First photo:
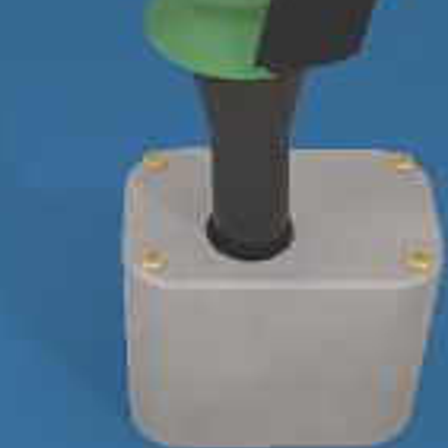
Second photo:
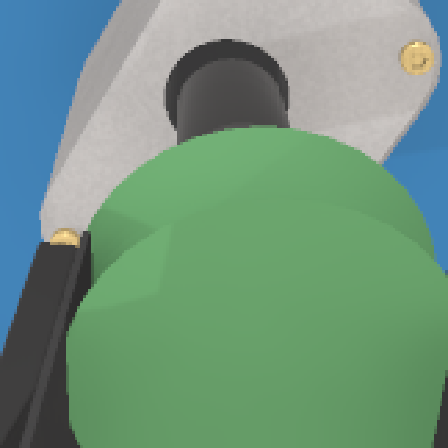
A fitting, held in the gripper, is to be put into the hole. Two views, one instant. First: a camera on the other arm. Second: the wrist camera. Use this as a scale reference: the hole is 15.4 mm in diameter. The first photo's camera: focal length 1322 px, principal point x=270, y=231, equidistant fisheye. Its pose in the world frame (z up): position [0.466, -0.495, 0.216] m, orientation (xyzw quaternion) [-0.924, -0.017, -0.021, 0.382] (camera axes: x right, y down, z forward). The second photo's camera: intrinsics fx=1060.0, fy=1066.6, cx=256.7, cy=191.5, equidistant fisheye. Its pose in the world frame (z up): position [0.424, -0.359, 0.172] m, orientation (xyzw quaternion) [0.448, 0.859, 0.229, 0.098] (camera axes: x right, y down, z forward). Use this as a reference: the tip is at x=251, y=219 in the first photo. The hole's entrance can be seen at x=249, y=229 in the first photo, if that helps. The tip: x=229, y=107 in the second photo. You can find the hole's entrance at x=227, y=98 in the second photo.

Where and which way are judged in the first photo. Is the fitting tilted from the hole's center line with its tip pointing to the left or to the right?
Right
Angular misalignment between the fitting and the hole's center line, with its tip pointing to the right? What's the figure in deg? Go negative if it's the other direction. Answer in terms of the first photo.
3
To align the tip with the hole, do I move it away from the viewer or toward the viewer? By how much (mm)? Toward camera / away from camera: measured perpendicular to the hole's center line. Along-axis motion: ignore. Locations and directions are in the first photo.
Toward, 0.5 mm
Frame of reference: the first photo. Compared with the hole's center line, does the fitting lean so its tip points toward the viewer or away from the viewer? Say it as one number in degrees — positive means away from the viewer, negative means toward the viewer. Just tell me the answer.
-1
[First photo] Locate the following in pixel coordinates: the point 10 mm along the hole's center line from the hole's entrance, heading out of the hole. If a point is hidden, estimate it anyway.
x=252, y=189
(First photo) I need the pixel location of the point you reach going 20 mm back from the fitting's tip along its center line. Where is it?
x=249, y=133
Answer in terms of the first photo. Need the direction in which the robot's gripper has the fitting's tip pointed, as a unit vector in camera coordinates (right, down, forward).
[0.00, 0.71, 0.70]
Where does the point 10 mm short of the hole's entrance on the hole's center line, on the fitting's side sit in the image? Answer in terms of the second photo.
x=227, y=132
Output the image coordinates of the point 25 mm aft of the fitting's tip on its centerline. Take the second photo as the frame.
x=242, y=198
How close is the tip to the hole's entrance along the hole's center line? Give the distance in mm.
2.2 mm
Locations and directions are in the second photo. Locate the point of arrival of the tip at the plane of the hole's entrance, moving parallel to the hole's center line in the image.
x=229, y=100
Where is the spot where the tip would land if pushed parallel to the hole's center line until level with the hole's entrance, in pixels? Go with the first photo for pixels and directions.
x=250, y=227
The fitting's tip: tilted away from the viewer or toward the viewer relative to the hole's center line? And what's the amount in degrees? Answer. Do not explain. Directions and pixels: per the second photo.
Away, 2°
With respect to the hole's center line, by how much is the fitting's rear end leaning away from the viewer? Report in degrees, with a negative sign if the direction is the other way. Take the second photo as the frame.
-2
